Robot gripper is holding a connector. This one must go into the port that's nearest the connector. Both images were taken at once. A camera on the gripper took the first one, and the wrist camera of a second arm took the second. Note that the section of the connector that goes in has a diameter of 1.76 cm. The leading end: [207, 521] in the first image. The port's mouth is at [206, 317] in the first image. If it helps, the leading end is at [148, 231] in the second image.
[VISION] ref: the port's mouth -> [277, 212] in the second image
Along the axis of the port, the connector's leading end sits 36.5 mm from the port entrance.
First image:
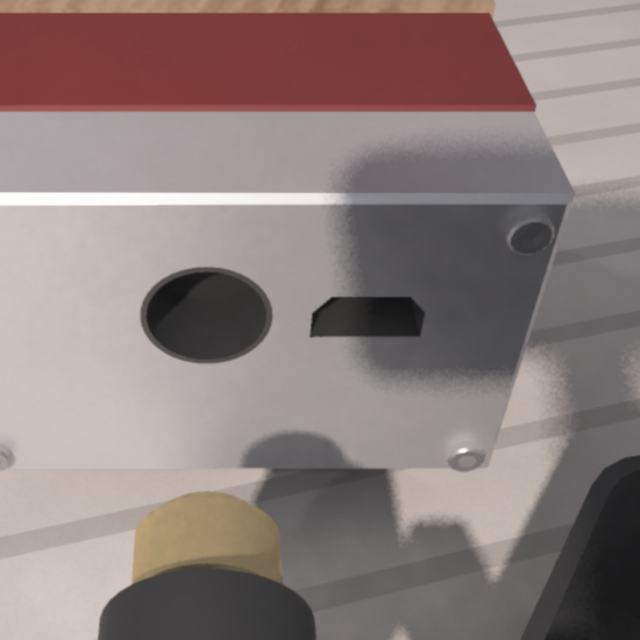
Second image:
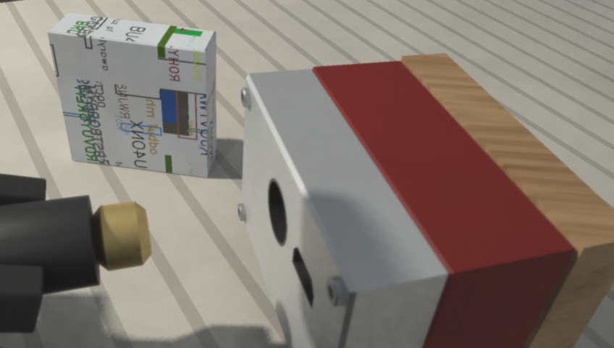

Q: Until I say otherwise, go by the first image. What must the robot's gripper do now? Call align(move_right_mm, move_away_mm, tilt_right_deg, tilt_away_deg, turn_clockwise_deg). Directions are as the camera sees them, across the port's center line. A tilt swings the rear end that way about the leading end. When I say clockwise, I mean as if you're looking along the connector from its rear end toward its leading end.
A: align(-0.2, 0.0, 0, 0, 0)
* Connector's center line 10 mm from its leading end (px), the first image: [207, 595]
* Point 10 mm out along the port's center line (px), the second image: [243, 217]
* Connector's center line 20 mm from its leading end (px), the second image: [69, 243]
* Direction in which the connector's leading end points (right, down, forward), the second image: [0.94, -0.12, 0.30]
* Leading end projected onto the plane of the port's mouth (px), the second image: [277, 212]
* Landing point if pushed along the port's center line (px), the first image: [207, 317]
